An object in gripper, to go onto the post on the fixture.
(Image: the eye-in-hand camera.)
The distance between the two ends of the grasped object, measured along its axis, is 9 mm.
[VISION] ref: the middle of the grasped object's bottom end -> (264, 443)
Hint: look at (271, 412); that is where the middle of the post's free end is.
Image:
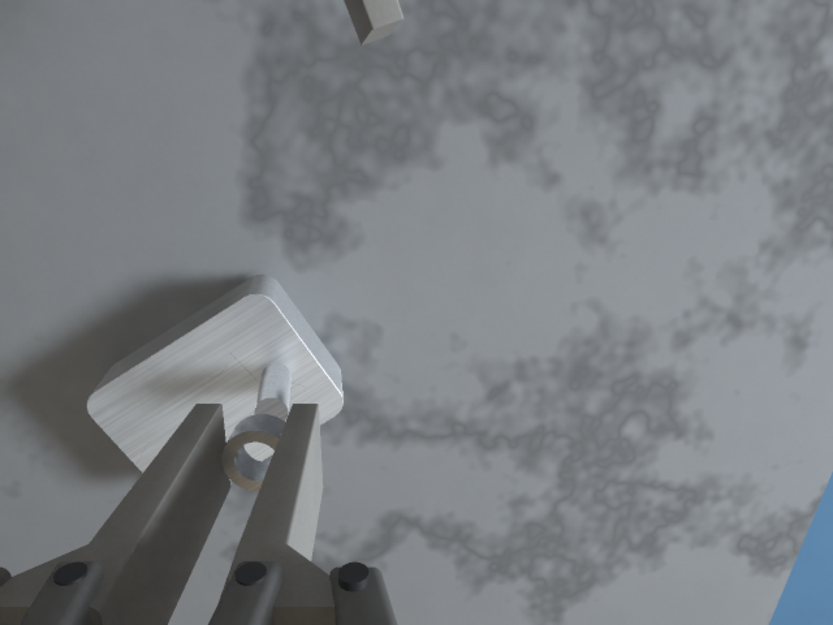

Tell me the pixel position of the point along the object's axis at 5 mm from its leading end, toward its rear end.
(260, 454)

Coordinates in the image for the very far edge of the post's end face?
(269, 427)

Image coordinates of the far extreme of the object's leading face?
(260, 471)

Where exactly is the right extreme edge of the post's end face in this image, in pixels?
(287, 414)

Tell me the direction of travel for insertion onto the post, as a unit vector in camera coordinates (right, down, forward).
[-0.14, -0.32, 0.94]

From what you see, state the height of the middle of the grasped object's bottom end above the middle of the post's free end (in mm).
26.4 mm

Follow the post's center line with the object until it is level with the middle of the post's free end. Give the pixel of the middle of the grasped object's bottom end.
(271, 396)

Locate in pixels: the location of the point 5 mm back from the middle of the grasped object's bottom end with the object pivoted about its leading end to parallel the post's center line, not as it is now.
(263, 453)

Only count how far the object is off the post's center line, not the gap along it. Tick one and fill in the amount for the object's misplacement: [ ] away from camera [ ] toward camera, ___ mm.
Toward camera, 5.0 mm

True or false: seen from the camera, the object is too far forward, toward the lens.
True

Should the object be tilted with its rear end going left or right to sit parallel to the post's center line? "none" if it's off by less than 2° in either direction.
Right

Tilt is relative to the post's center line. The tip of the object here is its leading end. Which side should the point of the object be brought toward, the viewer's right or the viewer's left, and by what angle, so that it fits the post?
The viewer's left, 8°
